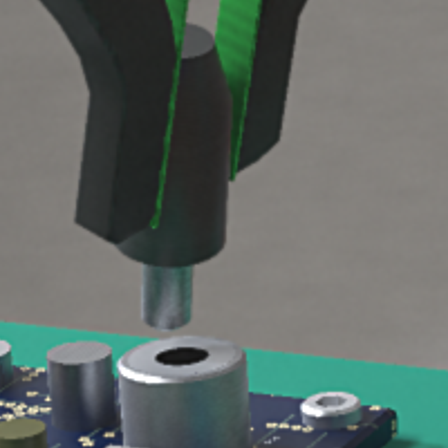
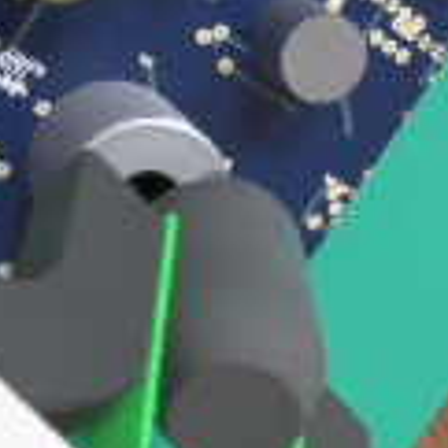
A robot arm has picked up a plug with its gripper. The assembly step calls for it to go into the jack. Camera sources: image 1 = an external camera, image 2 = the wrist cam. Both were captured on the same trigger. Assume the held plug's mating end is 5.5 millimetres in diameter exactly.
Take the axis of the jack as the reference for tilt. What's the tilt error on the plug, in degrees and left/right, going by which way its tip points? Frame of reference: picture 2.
15° right

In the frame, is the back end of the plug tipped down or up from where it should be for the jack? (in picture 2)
down

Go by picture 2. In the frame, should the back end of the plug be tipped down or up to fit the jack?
up

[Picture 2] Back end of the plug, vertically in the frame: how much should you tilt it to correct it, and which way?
3°, up

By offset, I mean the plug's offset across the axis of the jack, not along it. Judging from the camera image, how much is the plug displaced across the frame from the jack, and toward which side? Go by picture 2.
4.3 mm toward the right

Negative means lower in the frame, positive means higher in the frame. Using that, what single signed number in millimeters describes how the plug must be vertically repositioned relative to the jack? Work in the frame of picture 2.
-0.9 mm

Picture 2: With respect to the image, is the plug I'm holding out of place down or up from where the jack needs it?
up

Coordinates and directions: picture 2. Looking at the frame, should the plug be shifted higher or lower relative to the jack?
Lower
